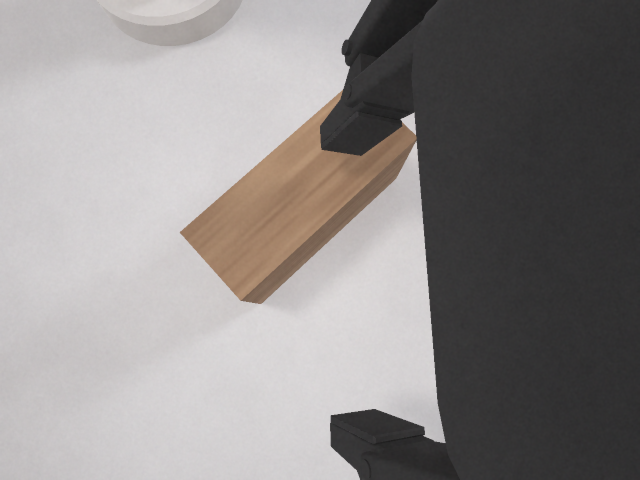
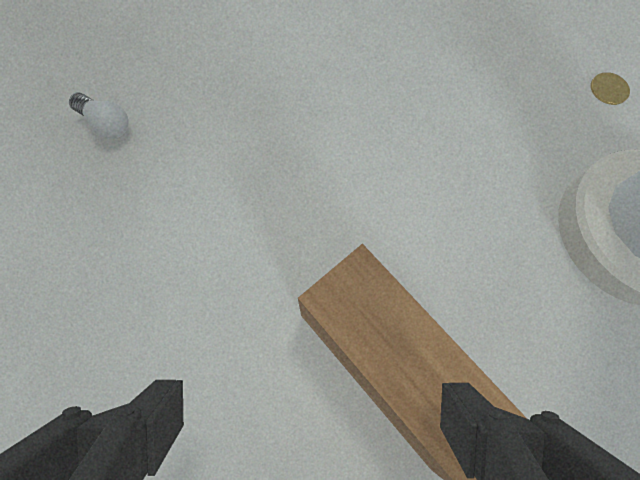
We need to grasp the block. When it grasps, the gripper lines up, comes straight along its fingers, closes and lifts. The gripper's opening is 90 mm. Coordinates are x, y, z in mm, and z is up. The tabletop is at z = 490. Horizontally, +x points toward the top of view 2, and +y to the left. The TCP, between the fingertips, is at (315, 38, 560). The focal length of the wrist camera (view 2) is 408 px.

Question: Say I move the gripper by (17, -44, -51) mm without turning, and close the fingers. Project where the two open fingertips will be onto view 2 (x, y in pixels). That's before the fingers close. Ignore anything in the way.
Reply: (311, 358) and (496, 360)

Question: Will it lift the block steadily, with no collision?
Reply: Yes
